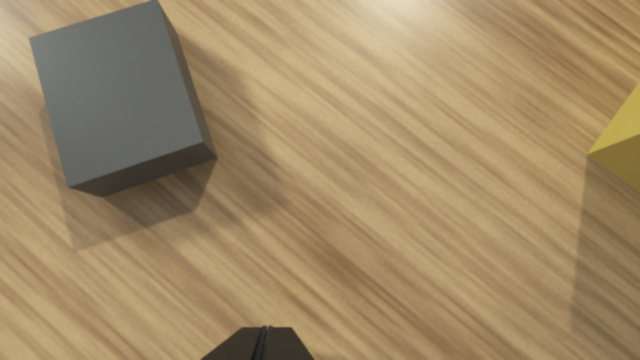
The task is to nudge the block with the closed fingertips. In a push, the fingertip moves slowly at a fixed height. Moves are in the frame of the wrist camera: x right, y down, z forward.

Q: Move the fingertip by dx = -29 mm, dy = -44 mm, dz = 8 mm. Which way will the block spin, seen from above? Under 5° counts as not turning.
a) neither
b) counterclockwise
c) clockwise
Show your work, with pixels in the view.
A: The push goes from (267, 339) to (157, 150).
In the view, it goes mostly up.
The center of mass is at (128, 101).
The push's line passes through the center of mass.
Pushing up, through the center of mass, slides it with almost no turn.
Answer: a
